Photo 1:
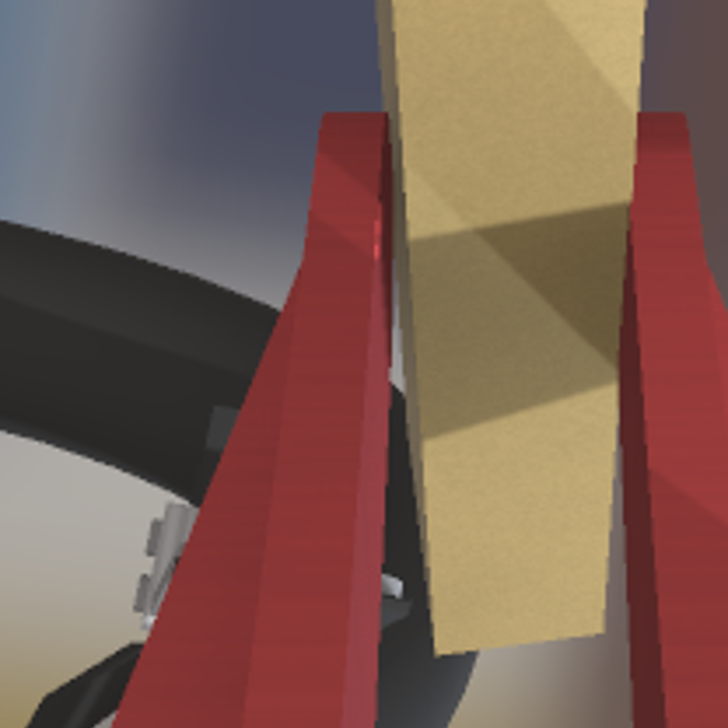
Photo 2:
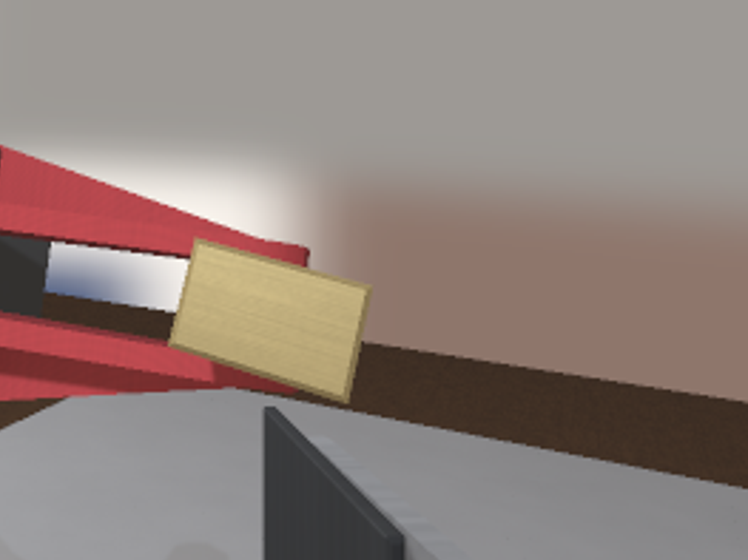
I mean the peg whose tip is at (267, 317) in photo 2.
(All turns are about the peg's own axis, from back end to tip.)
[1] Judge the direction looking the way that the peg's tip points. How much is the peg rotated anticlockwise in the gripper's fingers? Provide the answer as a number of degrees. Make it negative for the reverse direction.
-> 7.9

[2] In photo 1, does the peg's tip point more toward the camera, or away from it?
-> away

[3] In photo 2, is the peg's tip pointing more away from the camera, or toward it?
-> toward

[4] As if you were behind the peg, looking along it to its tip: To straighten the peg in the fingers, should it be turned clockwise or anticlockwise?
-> clockwise
